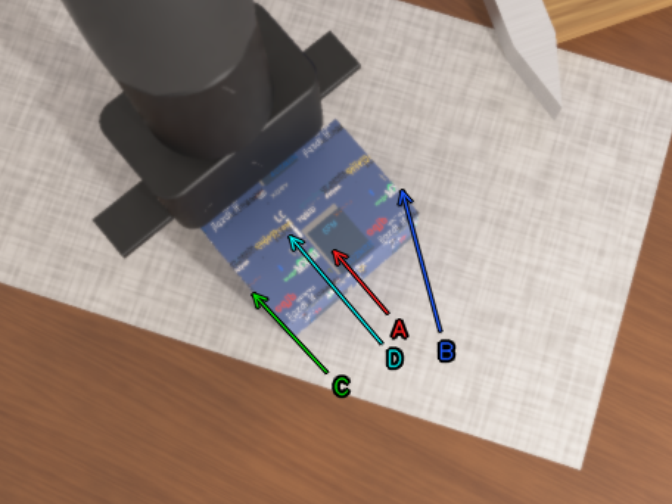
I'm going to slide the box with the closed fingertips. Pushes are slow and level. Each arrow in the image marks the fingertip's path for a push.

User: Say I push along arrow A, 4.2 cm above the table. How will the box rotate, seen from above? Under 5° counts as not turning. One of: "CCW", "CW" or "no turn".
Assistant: no turn
